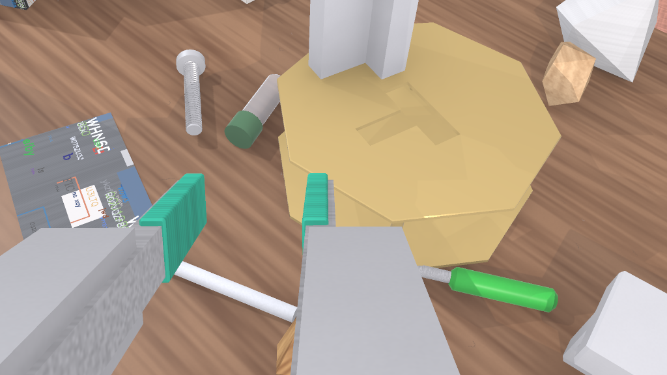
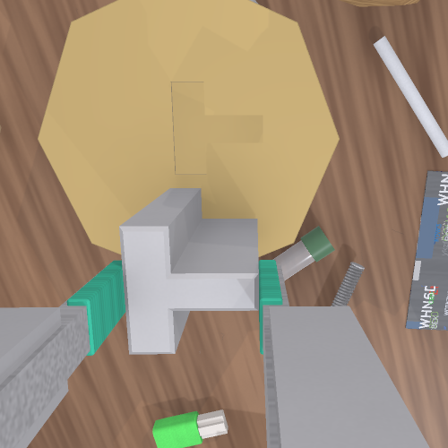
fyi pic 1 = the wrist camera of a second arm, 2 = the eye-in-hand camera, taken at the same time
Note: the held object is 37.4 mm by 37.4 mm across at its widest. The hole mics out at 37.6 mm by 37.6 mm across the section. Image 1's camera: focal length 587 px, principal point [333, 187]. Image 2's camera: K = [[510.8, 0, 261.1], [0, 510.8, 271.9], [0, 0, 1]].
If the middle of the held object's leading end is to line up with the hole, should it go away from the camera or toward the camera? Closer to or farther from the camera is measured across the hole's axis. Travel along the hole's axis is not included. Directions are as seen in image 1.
Toward
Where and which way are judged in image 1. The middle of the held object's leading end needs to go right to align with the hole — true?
Yes
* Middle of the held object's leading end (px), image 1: [348, 61]
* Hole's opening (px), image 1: [398, 121]
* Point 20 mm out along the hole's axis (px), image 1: [406, 86]
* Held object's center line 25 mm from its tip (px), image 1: [353, 16]
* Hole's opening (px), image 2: [218, 129]
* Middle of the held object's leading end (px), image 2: [215, 230]
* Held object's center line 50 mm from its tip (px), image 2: [204, 258]
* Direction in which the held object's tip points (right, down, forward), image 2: [-0.01, -0.28, 0.96]
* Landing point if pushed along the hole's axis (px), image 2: [215, 230]
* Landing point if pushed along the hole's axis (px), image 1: [348, 62]
